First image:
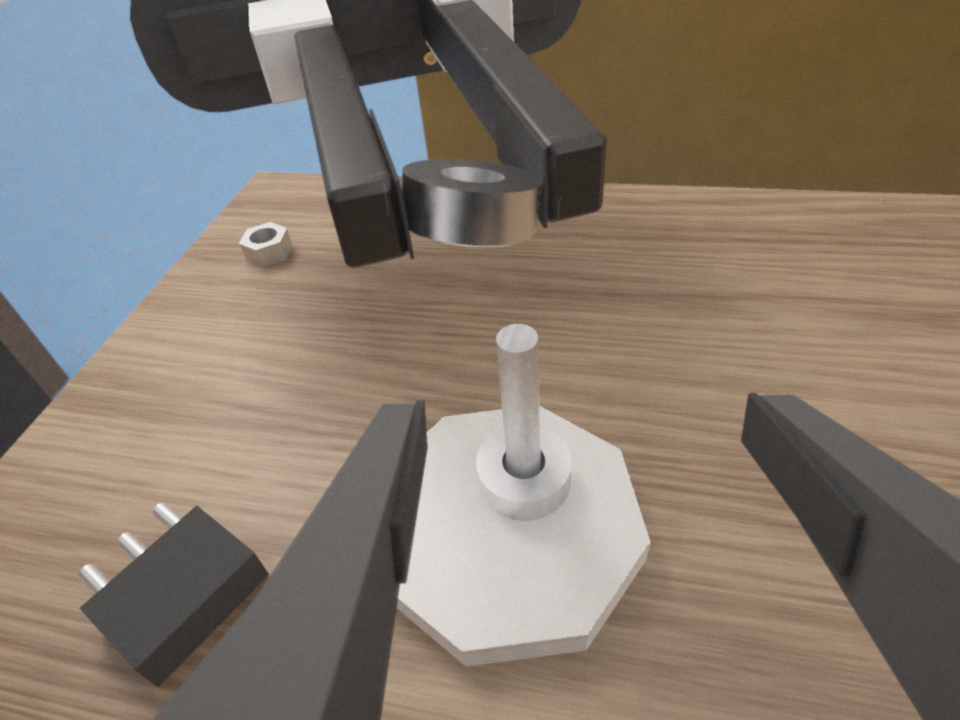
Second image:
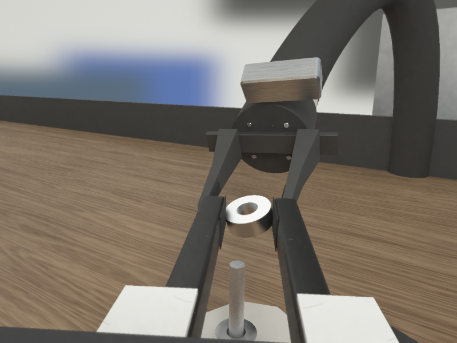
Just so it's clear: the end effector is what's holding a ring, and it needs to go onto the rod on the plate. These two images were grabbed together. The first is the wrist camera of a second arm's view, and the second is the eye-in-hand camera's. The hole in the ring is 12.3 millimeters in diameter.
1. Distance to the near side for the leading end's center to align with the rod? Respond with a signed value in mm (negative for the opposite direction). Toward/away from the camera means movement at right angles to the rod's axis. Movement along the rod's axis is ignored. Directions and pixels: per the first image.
+2.7
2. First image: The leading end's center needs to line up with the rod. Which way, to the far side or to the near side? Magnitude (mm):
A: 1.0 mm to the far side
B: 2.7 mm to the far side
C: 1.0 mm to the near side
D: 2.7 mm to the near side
D
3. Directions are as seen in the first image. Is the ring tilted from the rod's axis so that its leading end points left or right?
Left
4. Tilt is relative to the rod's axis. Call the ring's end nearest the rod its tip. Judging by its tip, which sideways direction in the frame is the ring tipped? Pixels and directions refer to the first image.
Left
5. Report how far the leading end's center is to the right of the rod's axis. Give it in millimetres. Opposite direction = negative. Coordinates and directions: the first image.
-8.3
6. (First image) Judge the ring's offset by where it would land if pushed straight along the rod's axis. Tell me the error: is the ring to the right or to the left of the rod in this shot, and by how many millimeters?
To the left, 8.3 millimeters
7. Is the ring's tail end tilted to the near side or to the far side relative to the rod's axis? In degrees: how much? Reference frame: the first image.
Far side, 16 degrees
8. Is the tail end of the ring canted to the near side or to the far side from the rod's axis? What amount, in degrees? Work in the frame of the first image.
Far side, 16 degrees
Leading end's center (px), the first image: [468, 224]
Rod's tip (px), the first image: [517, 337]
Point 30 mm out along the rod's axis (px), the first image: [510, 225]
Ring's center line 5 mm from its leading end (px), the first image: [470, 199]
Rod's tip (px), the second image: [237, 264]
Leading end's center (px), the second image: [250, 222]
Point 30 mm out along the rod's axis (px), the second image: [238, 217]
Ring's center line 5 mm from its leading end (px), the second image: [249, 215]
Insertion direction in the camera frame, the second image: [-0.01, 0.97, 0.23]
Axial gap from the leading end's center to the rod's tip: 29.2 mm
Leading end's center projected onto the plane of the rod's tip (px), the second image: [249, 268]
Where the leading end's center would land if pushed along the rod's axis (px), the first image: [480, 332]
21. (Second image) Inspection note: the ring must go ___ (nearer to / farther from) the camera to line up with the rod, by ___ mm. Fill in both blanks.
Farther from, 4.7 mm
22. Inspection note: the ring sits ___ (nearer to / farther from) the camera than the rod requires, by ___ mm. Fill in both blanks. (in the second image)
Nearer to, 4.7 mm
